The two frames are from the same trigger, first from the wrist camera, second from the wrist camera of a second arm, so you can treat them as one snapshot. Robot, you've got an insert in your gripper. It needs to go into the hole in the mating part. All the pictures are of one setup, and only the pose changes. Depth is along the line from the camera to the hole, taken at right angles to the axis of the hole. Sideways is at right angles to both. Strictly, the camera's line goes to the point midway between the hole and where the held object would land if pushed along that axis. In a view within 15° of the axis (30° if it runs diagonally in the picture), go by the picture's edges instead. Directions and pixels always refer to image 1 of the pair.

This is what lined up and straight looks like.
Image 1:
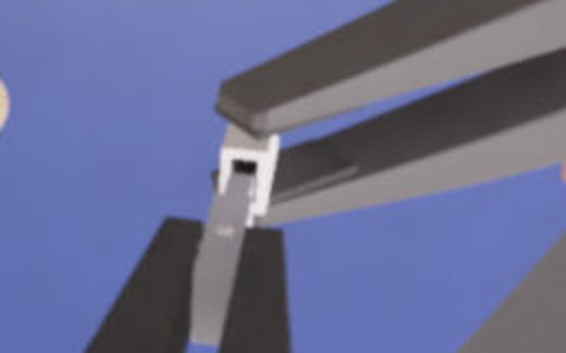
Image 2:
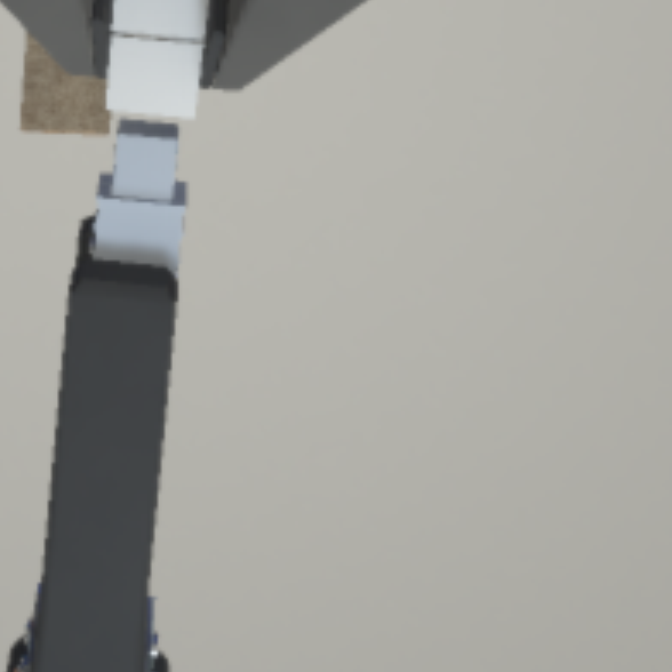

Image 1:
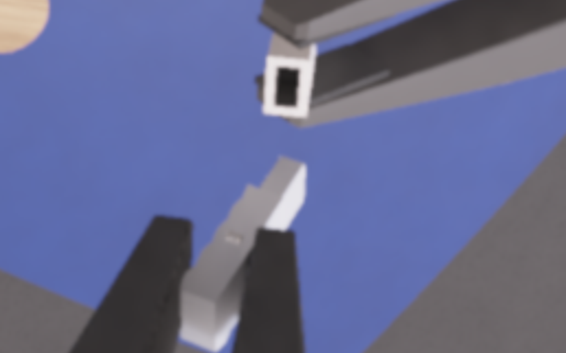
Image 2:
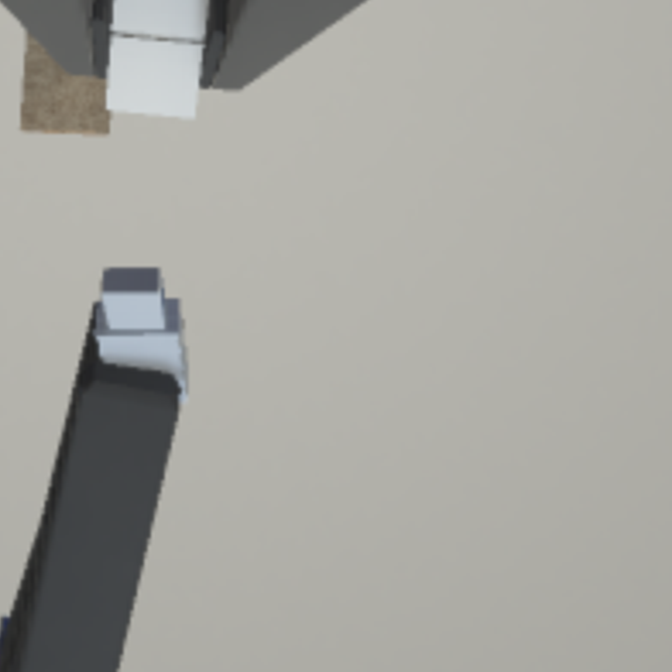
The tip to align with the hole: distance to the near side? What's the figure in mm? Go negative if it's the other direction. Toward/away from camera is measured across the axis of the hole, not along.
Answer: -0.6
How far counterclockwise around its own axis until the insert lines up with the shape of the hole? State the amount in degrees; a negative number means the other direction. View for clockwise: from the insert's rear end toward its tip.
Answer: 1
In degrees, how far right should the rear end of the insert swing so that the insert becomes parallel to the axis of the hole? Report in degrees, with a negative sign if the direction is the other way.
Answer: 18
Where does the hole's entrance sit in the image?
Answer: (287, 87)
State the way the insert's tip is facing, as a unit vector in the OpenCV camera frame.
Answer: [0.41, -0.45, 0.79]

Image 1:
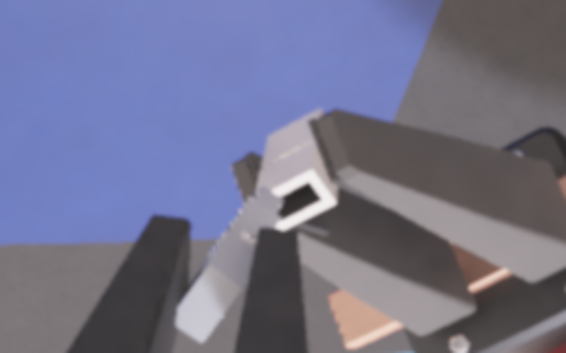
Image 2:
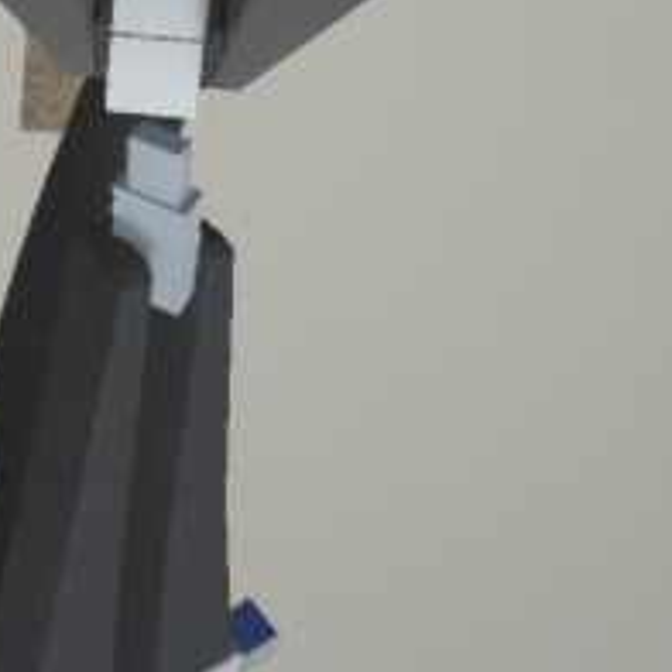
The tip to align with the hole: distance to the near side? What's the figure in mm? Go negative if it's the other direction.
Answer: -3.0
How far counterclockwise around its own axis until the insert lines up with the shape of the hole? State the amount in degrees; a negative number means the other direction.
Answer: -26
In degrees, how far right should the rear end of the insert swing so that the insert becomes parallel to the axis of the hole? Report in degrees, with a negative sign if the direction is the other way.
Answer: 8
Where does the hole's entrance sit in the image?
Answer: (294, 201)
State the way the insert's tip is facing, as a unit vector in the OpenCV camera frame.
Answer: [0.21, -0.15, 0.97]

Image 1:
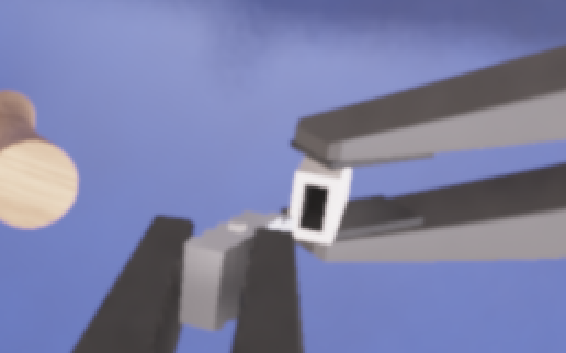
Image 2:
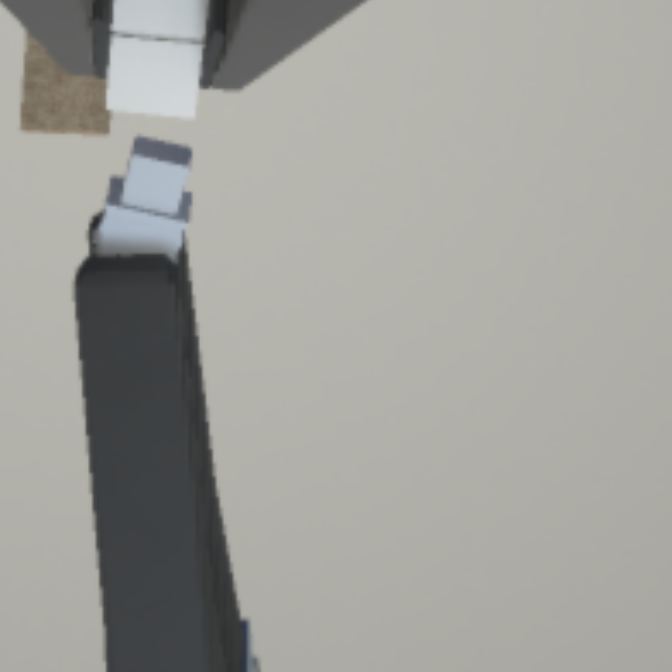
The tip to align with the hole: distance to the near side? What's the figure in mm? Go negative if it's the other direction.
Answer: 3.1
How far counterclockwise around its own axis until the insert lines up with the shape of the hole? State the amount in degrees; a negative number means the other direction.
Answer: -2
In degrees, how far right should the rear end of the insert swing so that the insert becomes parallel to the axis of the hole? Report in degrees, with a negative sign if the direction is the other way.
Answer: 13
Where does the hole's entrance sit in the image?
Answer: (313, 208)
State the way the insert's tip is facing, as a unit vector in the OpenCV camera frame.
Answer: [0.33, 0.07, 0.94]

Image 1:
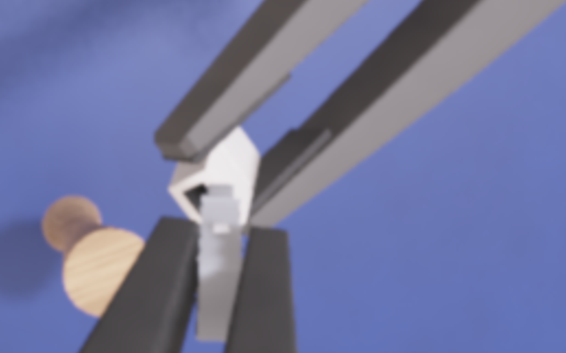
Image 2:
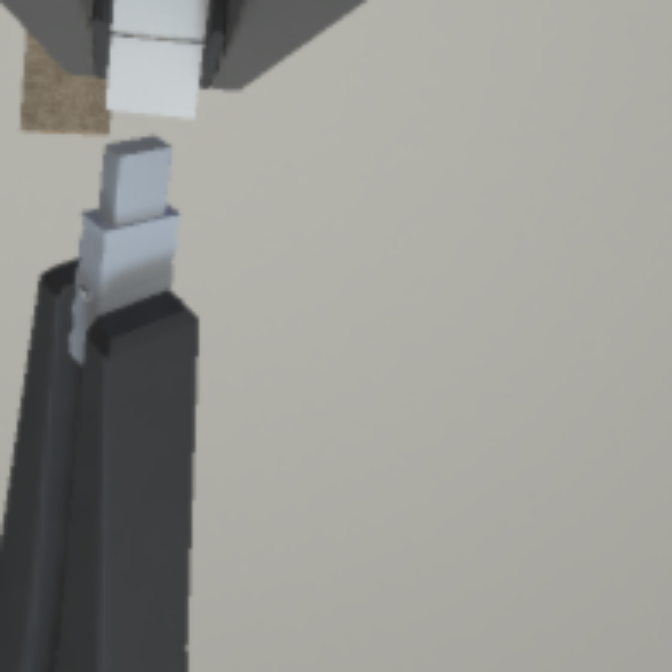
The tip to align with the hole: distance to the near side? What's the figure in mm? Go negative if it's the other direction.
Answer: -3.7
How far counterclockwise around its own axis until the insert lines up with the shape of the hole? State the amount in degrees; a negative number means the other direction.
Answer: 37
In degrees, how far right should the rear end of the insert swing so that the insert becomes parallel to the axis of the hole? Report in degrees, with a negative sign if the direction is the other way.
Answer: -6
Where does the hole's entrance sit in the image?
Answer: (206, 206)
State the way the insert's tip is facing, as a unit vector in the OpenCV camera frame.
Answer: [-0.05, -0.17, 0.98]
